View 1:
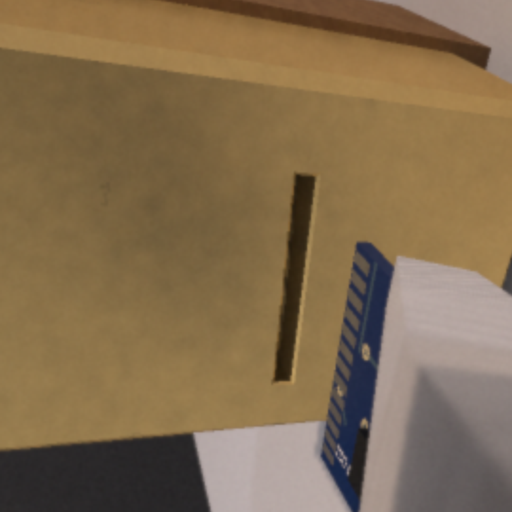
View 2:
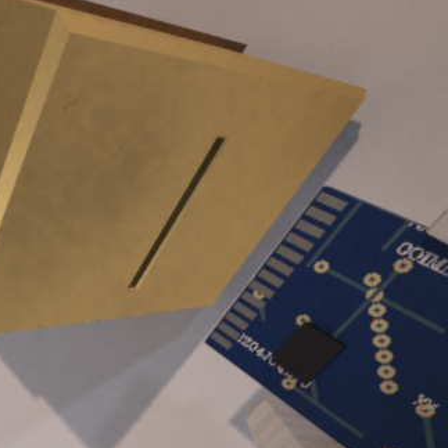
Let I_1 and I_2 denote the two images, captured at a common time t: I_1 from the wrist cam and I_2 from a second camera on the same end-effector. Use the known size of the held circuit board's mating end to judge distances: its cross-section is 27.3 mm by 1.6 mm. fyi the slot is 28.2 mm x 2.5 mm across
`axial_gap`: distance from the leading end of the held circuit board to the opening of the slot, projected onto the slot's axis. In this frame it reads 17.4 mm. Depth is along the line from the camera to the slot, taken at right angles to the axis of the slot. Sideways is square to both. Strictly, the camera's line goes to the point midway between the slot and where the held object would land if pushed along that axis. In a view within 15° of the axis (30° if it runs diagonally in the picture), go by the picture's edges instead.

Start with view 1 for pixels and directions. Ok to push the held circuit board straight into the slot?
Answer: Yes. It's lined up and straight, so slide it straight in.

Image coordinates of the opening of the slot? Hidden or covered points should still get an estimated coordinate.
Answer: [293, 290]

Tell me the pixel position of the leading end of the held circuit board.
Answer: [342, 360]

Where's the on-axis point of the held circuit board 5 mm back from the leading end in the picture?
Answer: [359, 384]

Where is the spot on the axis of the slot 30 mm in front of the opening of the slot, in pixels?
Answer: [388, 426]

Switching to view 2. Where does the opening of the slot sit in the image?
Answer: [173, 221]

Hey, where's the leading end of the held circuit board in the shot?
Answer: [259, 272]

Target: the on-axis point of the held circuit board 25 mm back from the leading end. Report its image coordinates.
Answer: [439, 378]

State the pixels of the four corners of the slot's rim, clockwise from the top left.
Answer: [218, 137], [227, 138], [136, 288], [128, 289]

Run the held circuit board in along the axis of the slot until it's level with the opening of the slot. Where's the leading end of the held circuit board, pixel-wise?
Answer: [173, 221]

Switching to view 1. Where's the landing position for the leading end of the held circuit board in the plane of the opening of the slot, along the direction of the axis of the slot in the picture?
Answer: [293, 289]

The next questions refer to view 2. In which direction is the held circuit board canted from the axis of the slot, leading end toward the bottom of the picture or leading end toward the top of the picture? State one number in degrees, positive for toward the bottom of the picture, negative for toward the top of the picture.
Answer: 0
